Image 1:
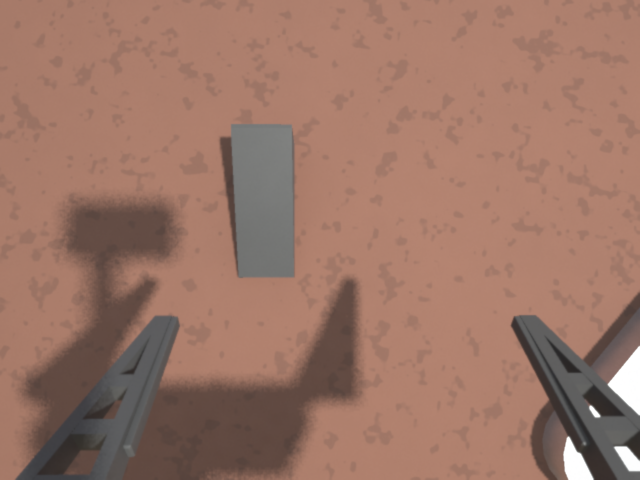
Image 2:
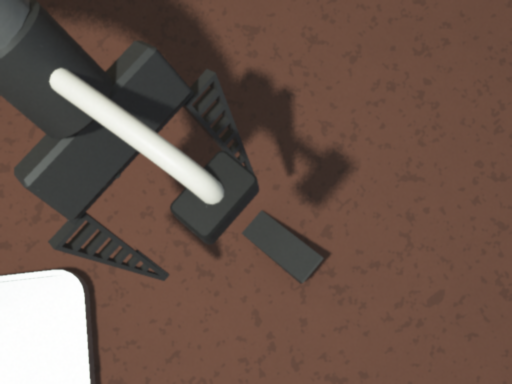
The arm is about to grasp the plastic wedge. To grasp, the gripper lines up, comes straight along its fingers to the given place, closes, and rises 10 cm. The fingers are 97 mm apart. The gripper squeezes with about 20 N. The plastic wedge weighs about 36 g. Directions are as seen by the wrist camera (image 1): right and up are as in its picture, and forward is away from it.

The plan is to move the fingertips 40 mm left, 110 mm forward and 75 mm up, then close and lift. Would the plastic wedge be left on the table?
No.

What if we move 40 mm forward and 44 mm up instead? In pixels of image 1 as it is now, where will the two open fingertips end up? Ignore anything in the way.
(213, 184) and (465, 185)

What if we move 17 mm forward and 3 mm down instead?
(195, 319) and (489, 319)

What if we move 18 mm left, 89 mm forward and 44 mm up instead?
(202, 199) and (396, 199)

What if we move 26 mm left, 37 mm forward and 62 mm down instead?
(141, 466) and (399, 465)

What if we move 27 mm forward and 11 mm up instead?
(204, 273) and (477, 274)

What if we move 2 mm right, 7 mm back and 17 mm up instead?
(177, 264) and (527, 264)
